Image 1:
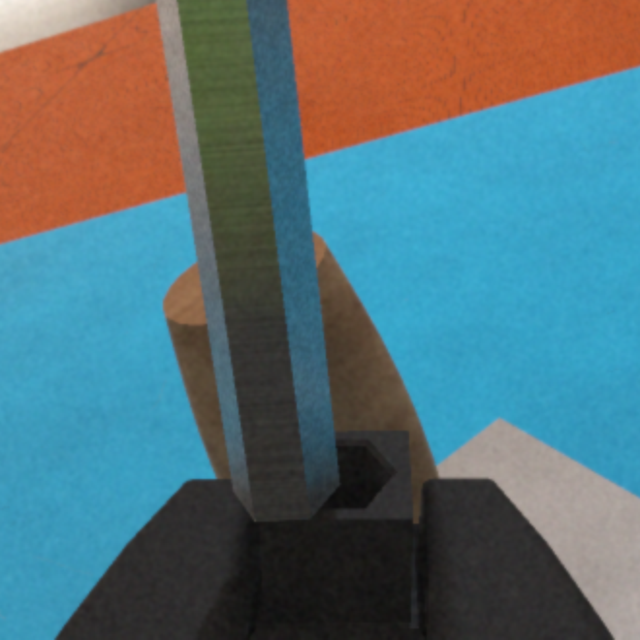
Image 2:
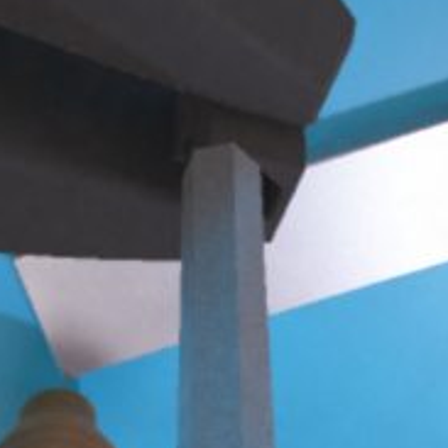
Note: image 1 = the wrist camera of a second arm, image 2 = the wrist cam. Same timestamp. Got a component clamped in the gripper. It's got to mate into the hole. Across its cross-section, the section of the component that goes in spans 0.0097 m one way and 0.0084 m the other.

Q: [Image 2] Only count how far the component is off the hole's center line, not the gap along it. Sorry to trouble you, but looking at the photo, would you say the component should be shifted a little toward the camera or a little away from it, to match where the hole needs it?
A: away
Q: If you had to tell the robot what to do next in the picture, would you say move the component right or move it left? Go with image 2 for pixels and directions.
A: I'd say move it right.
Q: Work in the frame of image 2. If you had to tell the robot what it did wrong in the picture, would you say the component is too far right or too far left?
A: I'd say it's too far left.
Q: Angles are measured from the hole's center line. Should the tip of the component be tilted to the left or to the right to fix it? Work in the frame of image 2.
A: The tip should be tilted to the right.
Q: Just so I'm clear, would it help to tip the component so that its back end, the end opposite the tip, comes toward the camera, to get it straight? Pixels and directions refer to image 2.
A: No
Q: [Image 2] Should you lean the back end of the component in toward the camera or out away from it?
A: away
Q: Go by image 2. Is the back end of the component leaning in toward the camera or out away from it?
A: toward
